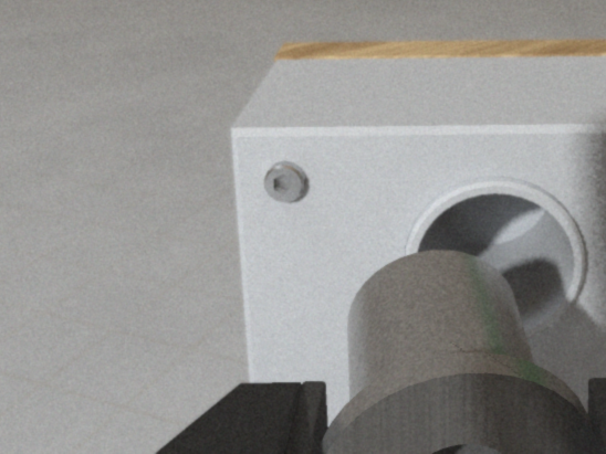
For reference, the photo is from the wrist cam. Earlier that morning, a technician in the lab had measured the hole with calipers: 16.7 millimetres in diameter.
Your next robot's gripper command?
Swing the grasped spacer's tail end 7° to the left and 8° nearer to the camera, pivoting on its leading end. Move the grasped spacer 6.1 mm to the right and 2.6 mm further from the camera. Then push it straight in.
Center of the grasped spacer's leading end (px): [432, 321]
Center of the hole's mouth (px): [494, 266]
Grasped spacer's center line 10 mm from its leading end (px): [446, 405]
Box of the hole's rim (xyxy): [416, 194, 573, 336]
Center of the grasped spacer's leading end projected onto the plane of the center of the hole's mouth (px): [435, 246]
